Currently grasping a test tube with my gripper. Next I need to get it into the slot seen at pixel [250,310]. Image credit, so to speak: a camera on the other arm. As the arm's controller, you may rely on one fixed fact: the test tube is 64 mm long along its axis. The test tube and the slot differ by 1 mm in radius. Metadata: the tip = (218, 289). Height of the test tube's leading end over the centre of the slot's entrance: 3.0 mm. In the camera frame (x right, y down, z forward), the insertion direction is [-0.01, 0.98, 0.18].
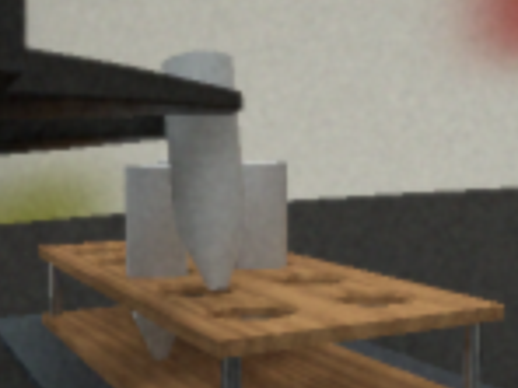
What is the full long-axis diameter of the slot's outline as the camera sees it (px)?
87
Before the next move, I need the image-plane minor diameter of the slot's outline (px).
17
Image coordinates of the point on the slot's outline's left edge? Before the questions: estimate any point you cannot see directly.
(207, 311)
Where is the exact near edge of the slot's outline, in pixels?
(251, 318)
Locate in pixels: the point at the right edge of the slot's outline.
(294, 309)
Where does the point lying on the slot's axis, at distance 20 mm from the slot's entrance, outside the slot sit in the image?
(249, 231)
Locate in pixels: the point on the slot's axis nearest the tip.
(250, 298)
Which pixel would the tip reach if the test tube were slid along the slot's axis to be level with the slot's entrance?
(218, 300)
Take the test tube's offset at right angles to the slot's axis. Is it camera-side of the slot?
No.
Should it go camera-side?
Yes.
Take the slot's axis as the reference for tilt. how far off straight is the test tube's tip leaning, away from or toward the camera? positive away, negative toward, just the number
-13°
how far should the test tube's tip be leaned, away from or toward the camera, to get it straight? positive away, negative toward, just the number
+13°
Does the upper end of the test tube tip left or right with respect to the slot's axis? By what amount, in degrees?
5° left
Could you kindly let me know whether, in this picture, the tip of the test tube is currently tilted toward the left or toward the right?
The tip is tilted toward the right.
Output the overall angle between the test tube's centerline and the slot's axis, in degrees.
14
